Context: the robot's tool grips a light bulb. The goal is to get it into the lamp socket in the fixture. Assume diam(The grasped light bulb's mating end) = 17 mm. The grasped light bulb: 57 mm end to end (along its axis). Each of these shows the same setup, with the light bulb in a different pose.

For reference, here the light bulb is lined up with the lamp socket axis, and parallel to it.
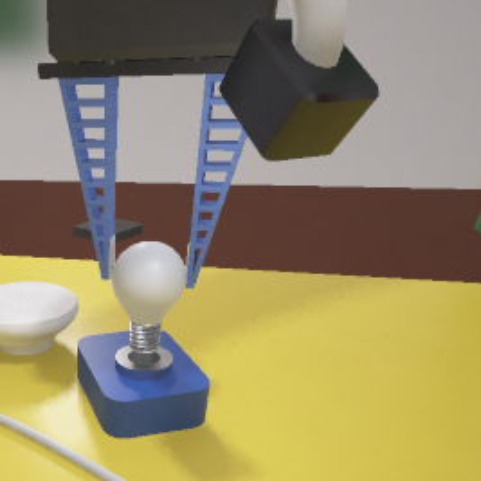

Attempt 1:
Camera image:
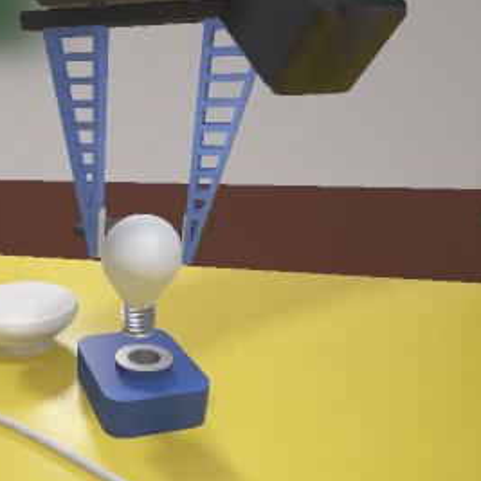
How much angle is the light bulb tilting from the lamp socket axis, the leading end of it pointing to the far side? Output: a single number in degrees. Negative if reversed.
2
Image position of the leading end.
x=138, y=330

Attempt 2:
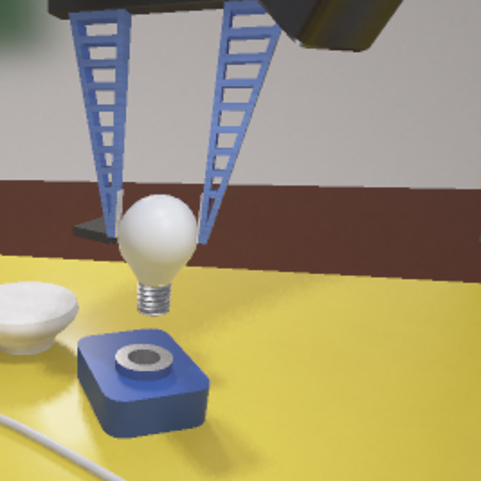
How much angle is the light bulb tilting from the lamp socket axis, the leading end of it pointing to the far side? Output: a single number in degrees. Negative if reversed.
3
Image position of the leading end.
x=153, y=309

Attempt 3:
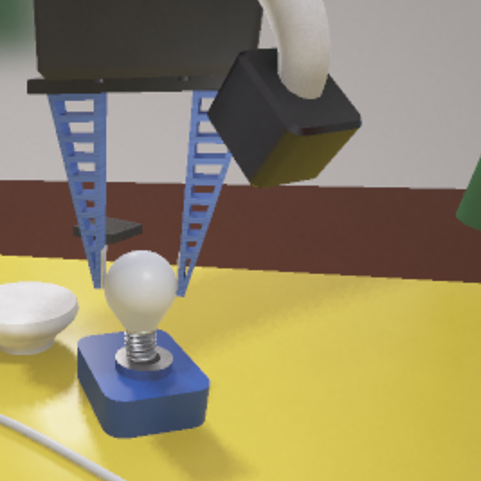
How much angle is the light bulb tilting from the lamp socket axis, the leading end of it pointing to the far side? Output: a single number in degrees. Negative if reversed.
-4
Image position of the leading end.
x=141, y=355

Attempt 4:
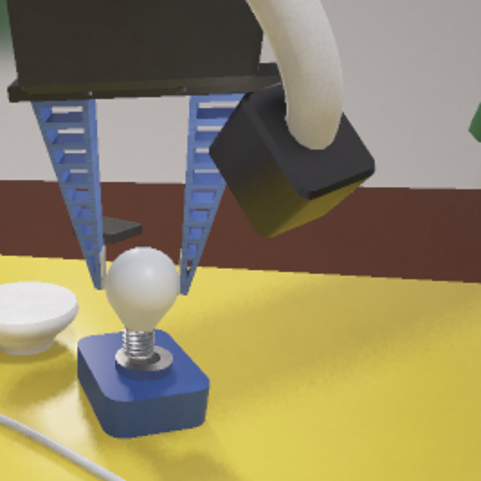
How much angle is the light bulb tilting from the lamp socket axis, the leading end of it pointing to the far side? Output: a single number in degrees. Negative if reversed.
0
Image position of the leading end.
x=138, y=352

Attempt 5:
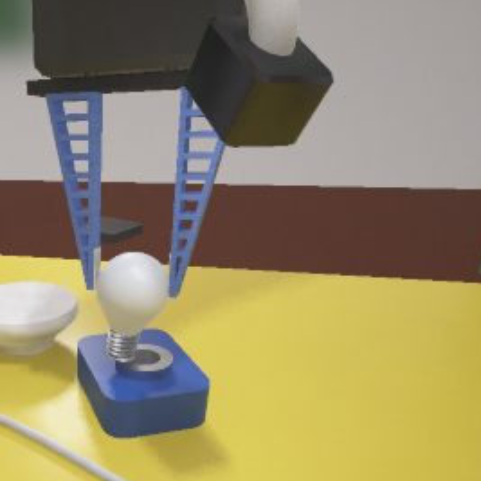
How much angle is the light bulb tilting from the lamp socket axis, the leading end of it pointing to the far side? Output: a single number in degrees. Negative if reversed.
1
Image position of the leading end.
x=120, y=354

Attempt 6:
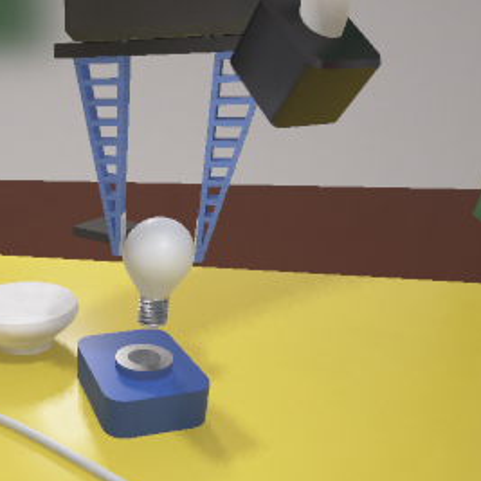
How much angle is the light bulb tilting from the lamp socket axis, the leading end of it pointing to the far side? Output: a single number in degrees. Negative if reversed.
-2
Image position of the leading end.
x=152, y=322

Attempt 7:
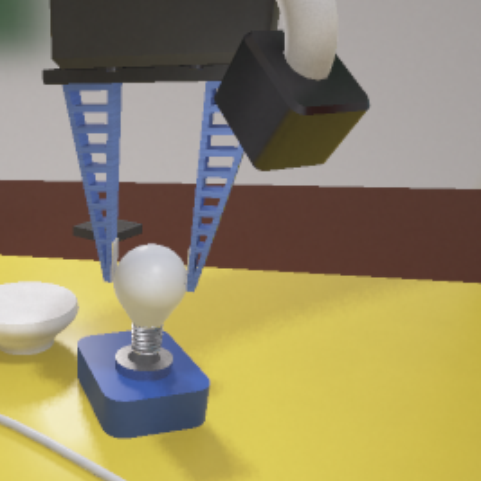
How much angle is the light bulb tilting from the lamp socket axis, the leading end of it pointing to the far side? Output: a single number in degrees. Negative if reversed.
0
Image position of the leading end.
x=146, y=348
